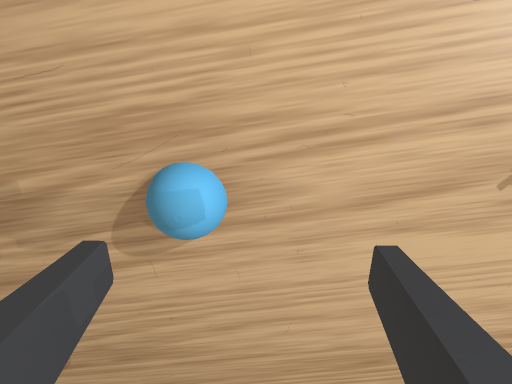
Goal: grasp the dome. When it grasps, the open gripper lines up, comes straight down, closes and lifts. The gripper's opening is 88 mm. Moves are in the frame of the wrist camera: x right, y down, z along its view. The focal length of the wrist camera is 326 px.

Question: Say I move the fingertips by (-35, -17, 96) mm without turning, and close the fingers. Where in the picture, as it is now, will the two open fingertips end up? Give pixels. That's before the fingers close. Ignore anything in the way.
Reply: (122, 202) and (260, 204)

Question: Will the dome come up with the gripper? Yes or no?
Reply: Yes

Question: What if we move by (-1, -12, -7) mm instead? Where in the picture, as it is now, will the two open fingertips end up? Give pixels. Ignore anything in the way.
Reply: (98, 226) and (375, 230)

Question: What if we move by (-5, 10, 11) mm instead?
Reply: (109, 280) and (346, 285)
